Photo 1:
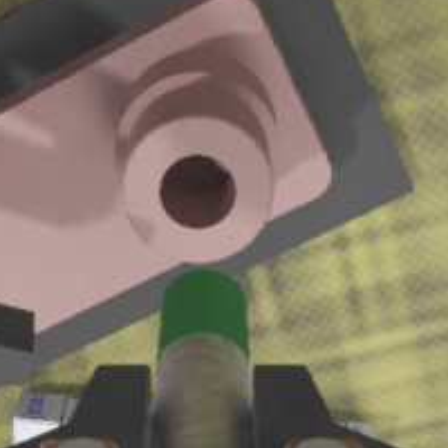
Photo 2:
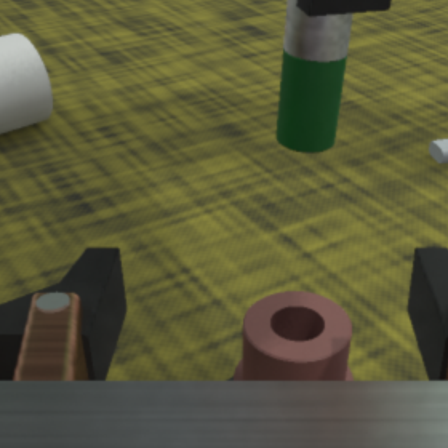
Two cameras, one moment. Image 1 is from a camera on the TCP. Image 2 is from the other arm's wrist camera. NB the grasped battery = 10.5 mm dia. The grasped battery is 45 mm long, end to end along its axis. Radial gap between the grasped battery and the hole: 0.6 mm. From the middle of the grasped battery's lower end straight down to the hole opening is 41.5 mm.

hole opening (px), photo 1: (197, 192)
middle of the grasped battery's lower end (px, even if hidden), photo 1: (204, 306)
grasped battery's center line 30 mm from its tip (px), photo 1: (202, 445)
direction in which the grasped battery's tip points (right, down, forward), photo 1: [0.01, -0.58, 0.81]
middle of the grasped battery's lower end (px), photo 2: (305, 140)
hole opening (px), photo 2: (297, 323)
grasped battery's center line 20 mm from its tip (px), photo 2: (318, 24)
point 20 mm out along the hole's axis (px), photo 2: (303, 244)
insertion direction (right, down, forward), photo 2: [-0.03, 0.77, 0.63]
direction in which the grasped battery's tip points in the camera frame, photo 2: [-0.07, 0.78, 0.63]
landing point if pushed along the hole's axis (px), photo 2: (293, 321)
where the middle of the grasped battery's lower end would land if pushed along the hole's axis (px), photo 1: (203, 188)

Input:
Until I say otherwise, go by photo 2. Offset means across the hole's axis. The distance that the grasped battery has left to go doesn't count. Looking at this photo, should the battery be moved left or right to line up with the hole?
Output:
It should be moved right.

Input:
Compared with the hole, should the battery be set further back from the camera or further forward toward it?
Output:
Further forward

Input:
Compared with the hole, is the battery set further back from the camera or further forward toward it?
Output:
Further back

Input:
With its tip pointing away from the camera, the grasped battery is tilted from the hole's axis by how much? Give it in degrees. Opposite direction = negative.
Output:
-1
